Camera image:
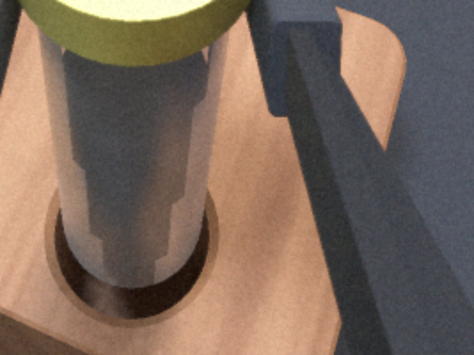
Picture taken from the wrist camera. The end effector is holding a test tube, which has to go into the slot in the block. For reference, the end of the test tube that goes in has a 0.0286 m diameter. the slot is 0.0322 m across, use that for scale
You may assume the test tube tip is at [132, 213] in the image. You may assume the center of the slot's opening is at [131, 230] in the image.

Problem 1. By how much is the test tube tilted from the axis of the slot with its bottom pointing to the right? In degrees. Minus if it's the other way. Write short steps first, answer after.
Bottom at [132, 213]
50 mm back along its center line: [133, 113]
If it were straight, that would be at [122, 113]
The difference has a component of 10.6 px to the right
At about 5.83 px/mm, that's 10.6 / 5.83 = 1.8 mm
Its back end leans asin(1.8 / 50) = 2° that way, so its bottom points to the left
=> -2

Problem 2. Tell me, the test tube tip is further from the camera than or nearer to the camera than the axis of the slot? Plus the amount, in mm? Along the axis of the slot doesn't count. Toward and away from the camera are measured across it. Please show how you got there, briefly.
Bottom at [132, 213], slot at [131, 230]
Gap along the axis ≈ 2.9 mm
Pushed straight in, it lands at [132, 218]
Its miss has a component of 11.4 px further from the camera
Scale that way ≈ 5.08 px/mm
Offset = 11.4 / 5.08 = 2.2 mm
=> further, 2.2 mm

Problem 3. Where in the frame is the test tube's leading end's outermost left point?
[69, 220]

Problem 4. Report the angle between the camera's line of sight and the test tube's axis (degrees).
18°

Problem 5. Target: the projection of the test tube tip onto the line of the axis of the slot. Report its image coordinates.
[130, 225]
